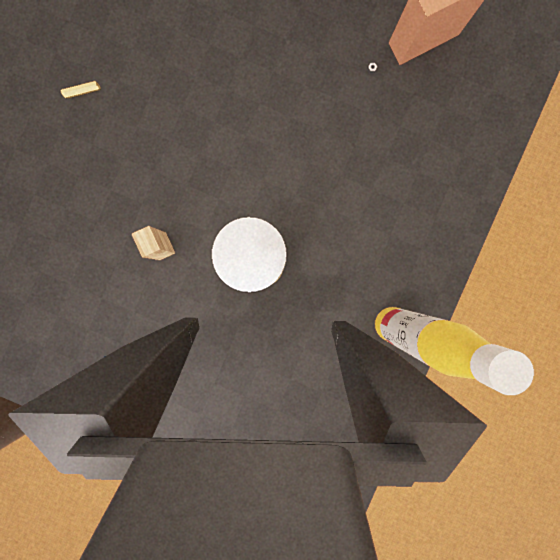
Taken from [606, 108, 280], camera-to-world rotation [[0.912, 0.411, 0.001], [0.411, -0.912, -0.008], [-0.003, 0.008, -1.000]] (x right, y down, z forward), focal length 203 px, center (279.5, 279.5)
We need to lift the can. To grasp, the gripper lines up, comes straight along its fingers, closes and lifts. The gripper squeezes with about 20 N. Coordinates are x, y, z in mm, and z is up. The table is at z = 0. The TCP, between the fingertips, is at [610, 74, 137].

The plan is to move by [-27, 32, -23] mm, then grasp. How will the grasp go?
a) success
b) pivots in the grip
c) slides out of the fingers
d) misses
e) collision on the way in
a
